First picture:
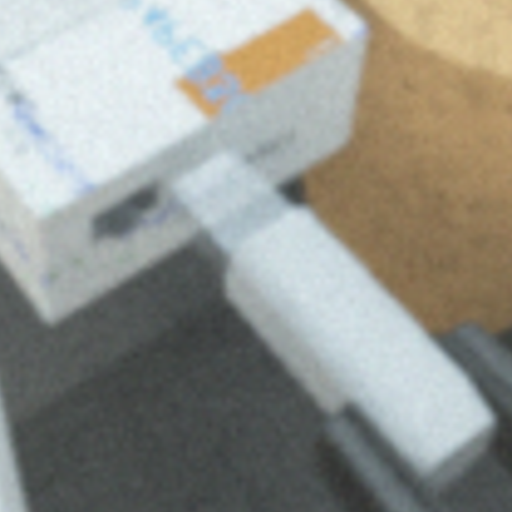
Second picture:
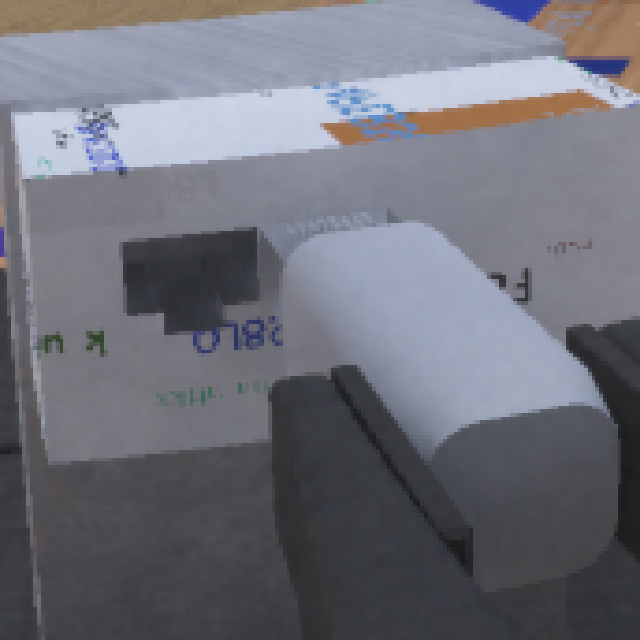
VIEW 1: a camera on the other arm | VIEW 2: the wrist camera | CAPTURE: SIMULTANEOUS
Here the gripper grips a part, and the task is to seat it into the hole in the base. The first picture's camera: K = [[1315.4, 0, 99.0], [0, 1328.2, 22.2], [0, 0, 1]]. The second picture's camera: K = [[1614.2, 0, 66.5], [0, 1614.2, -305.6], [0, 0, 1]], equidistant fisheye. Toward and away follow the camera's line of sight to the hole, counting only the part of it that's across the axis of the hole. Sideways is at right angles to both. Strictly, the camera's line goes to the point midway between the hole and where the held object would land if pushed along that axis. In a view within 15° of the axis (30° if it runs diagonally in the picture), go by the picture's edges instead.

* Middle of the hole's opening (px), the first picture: (125, 210)
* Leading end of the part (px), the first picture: (199, 177)
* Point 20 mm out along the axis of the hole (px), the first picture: (210, 312)
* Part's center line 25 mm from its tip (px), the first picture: (312, 302)
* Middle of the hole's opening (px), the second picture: (191, 272)
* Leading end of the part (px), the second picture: (324, 251)
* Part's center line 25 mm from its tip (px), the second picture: (401, 348)
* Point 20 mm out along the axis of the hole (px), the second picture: (230, 350)
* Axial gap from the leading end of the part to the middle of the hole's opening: 2.1 mm
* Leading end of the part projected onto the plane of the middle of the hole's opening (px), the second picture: (319, 245)
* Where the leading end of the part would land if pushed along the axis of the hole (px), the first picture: (191, 167)
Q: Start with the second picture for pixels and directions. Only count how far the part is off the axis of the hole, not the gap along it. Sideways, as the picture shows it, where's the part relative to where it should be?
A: Too far right
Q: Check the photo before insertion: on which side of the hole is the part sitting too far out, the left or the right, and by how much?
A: The right, 10.9 mm
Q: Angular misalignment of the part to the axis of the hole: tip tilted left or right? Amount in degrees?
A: 0°
